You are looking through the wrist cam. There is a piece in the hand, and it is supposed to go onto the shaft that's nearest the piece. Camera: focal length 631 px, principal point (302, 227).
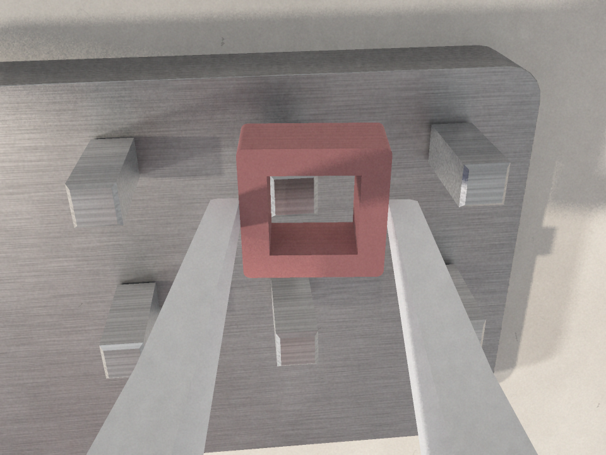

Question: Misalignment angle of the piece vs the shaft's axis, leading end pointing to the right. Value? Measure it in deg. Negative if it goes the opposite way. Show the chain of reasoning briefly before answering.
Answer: Leading end at (312, 186)
10 mm back along its center line: (313, 212)
If it were straight, that would be at (318, 209)
The difference has a component of 4.9 px to the left
At about 5.63 px/mm, that's 4.9 / 5.63 = 0.9 mm
Its tail end leans asin(0.9 / 10) = 5° that way, so its leading end points to the right
Answer: +5
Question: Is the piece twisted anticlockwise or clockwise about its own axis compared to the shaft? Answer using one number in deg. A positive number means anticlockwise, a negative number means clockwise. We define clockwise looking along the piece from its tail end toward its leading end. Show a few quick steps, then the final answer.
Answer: Across its leading end, its midline runs from (244, 187) to (380, 185)
Matched to the shaft, that would run from (244, 187) to (380, 185)
So it's rolled about 0°
Answer: 0
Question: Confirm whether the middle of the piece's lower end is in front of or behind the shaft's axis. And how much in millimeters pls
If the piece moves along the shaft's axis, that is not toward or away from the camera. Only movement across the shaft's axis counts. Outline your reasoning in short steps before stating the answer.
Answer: Leading end at (312, 186), shaft at (294, 196)
Gap along the axis ≈ 11.5 mm
Pushed straight on, it lands at (306, 163)
Its miss has a component of 30.2 px toward the viewer
Scale that way ≈ 4.34 px/mm
Offset = 30.2 / 4.34 = 7.0 mm
Answer: in front, 7.0 mm
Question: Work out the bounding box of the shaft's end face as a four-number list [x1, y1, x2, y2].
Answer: [274, 177, 314, 215]
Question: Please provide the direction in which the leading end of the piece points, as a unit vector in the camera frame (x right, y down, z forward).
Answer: [-0.01, -0.52, 0.86]
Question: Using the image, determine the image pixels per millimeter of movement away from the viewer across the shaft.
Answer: 4.2
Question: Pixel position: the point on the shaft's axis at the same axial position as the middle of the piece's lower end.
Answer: (299, 222)
